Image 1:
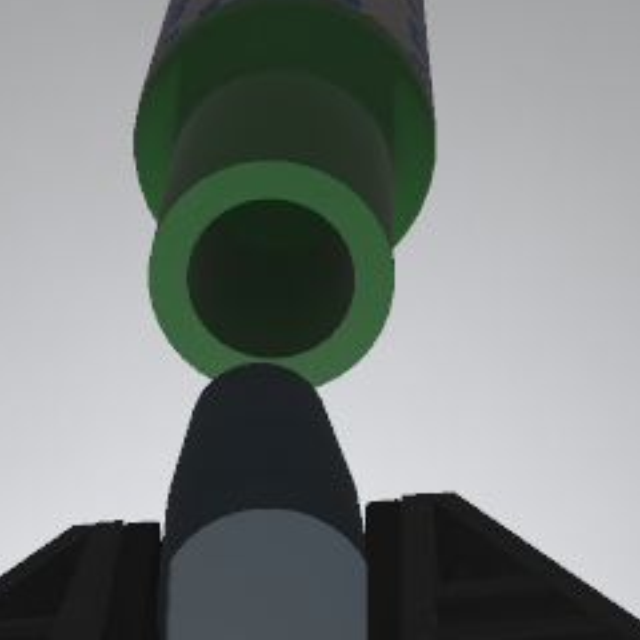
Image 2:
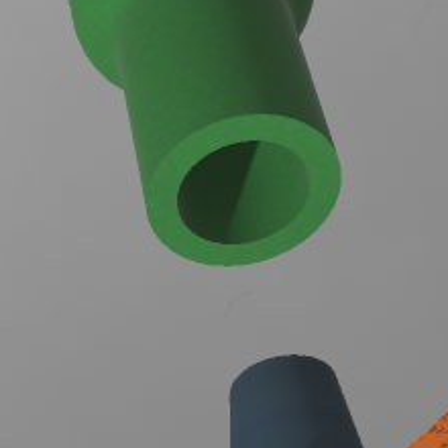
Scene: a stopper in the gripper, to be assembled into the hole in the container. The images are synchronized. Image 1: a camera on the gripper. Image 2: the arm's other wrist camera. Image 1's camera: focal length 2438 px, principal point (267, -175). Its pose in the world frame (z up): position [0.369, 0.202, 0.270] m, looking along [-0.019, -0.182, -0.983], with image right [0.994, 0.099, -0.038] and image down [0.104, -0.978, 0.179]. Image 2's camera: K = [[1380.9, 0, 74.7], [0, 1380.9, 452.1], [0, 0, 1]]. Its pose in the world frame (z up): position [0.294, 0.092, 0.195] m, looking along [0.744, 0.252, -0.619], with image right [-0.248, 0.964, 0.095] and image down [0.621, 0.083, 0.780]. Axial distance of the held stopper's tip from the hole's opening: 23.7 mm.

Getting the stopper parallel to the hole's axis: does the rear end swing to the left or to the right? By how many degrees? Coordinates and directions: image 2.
right, 3°
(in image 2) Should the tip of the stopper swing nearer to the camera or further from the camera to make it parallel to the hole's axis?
further
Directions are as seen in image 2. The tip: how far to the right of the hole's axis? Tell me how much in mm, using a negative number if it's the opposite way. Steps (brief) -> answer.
Tip at (283, 388), hole at (243, 194)
Gap along the axis ≈ 23.7 mm
Pushed straight in, it lands at (234, 195)
Its miss has a component of 8.8 px to the left
Scale that way ≈ 11.02 px/mm
Offset = 8.8 / 11.02 = 0.8 mm
=> -0.8
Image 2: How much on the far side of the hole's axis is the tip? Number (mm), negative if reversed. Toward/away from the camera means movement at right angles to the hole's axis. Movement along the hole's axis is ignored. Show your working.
Image 2: tip at (283, 388), hole at (243, 194)
Image 1: tip at (259, 426), hole at (270, 279)
Let g be the gap along the axis, d the offset away from image 2's camera, and s the offset to the right in image 2
s ≈ -0.8 mm
In image 2 it looks 15.9 mm out along the axis: 0.68 g + 0.74 d = 15.9
In image 1 it looks 0.2 mm across the axis (right is positive): 0.86 d - 0.5 s = 0.2
Solving: g = 23.6 mm, d = -0.2 mm
=> -0.2
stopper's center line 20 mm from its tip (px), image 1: (266, 586)
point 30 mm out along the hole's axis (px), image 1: (252, 456)
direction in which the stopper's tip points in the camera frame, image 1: [-0.02, -0.21, 0.98]
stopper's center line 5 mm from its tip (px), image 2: (292, 438)
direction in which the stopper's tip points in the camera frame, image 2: [-0.06, -0.82, 0.58]
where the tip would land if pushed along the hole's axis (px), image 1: (272, 289)
